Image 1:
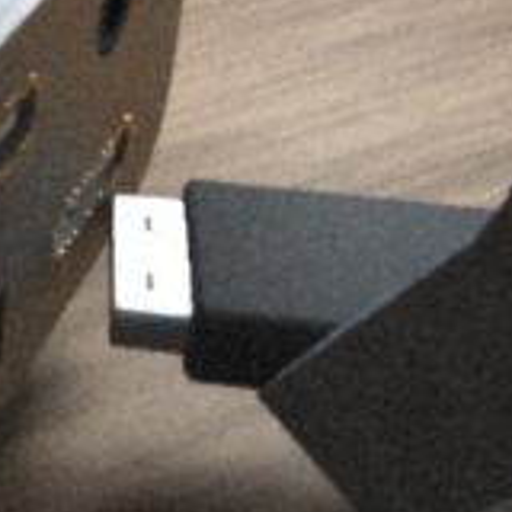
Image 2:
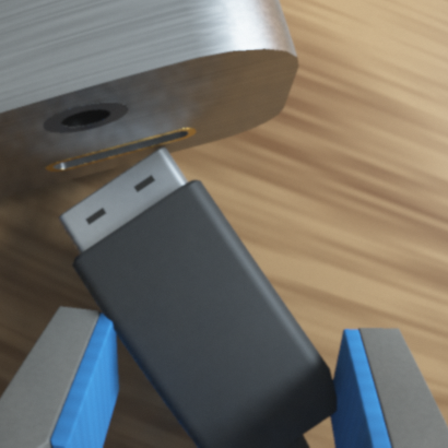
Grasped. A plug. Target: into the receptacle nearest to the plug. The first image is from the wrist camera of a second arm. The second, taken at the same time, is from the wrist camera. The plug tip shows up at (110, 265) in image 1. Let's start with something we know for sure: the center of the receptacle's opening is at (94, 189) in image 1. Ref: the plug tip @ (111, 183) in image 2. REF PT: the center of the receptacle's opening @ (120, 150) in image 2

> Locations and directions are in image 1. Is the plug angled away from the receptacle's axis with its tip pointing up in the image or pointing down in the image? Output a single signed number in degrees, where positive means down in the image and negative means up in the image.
+11

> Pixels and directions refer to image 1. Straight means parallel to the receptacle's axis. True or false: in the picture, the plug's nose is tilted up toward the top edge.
False

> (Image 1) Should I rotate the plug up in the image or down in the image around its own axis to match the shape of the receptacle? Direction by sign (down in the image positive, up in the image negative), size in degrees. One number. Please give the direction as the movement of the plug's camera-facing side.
+1

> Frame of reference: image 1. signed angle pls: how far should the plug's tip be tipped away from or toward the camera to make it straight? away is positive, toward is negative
+16°

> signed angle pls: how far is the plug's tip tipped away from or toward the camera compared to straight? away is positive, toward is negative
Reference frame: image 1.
-16°
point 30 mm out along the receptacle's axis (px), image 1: (423, 284)
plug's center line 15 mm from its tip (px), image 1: (271, 284)
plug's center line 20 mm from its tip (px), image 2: (181, 290)
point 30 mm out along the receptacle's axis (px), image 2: (170, 349)
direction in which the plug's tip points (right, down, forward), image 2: [-0.56, -0.82, 0.14]
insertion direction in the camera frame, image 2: [-0.25, -0.95, 0.17]
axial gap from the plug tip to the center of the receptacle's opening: 3 mm
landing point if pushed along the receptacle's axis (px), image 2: (106, 162)
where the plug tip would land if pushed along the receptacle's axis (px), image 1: (76, 254)
